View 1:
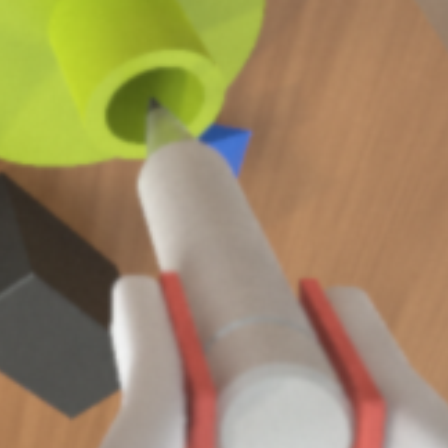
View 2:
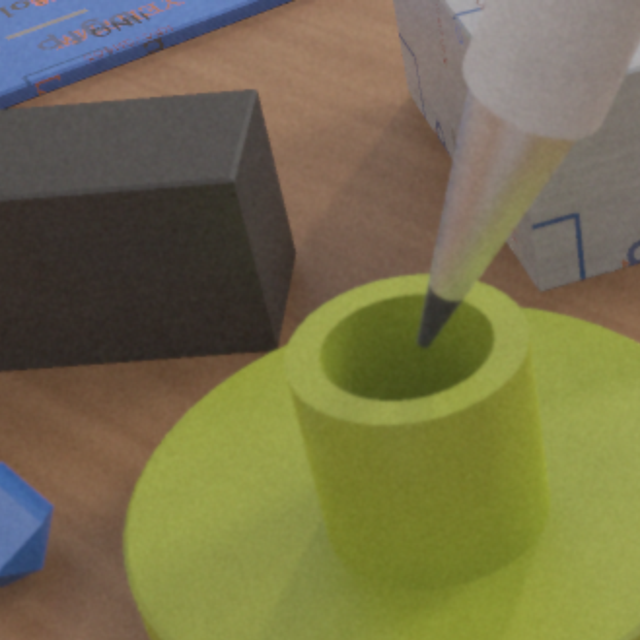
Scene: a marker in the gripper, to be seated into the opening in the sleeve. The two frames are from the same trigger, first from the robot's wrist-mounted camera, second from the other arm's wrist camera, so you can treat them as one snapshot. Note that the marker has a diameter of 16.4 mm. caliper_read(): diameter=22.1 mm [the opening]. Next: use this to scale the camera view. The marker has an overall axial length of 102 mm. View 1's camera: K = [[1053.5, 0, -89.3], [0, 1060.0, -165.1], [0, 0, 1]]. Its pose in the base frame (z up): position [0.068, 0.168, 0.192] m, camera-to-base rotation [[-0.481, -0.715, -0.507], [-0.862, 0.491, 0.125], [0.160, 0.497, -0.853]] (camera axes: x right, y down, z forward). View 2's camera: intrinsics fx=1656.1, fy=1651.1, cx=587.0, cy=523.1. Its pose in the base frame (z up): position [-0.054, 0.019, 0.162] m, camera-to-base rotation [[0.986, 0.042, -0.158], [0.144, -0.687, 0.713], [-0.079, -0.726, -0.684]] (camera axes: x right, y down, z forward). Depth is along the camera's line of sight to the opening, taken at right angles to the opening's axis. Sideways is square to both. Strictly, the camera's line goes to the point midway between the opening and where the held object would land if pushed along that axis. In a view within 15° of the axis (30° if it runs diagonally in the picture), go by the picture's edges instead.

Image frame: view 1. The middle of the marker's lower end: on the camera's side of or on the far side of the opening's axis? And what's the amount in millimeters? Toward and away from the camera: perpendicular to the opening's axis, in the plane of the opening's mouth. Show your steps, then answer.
View 1: leading end at (152, 101), opening at (155, 106)
View 2: leading end at (423, 343), opening at (407, 345)
Let g be the gap along the axis, d the offset away from view 1's camera, and s the offset to the right in view 1
s ≈ 0.0 mm
In view 1 it looks -1.0 mm out along the axis: 0.76 g + 0.65 d = -1.0
In view 2 it looks 2.0 mm across the axis (right is positive): -0.92 d - 0.39 s = 2.0
Solving: g = 0.5 mm, d = -2.2 mm
So: 2.2 mm to the camera's side
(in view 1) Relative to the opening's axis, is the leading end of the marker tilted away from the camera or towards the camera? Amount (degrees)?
27 degrees away
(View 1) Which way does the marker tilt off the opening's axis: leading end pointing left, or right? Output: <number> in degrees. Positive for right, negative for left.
2
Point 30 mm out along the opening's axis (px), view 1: (212, 221)
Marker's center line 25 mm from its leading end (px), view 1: (172, 151)
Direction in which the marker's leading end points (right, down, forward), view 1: [0.08, -0.12, 0.99]
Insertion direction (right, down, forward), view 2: [0.08, 0.73, 0.68]
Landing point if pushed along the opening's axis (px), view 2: (423, 346)
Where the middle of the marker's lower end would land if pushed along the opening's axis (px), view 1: (152, 99)
